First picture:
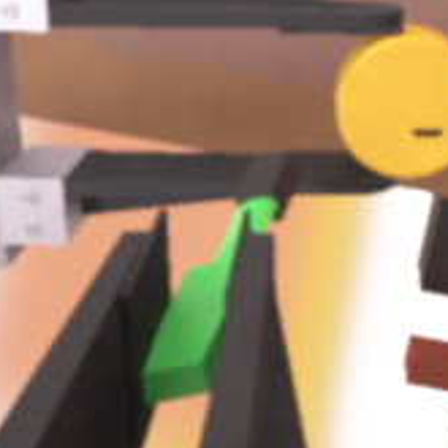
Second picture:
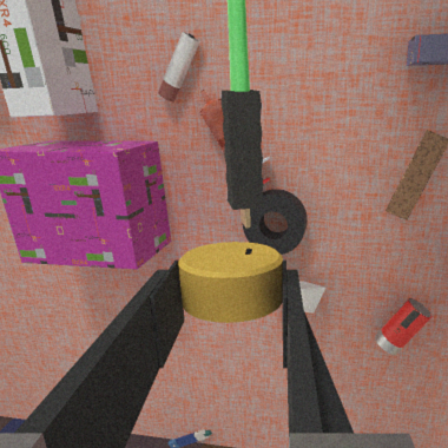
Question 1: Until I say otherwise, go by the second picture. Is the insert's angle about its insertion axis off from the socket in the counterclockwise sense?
Yes.
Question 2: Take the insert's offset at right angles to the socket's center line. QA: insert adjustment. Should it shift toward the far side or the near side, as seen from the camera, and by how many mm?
Far side, 34 mm
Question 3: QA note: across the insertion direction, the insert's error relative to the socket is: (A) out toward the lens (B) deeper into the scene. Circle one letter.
A
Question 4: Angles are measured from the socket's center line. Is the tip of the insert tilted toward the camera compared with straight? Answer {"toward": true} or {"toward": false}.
{"toward": false}
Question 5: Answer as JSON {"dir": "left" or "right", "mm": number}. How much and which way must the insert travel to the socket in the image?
{"dir": "right", "mm": 1}
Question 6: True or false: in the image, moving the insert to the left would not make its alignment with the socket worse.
False
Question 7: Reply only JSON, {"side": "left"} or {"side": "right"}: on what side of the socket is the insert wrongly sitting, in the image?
{"side": "left"}
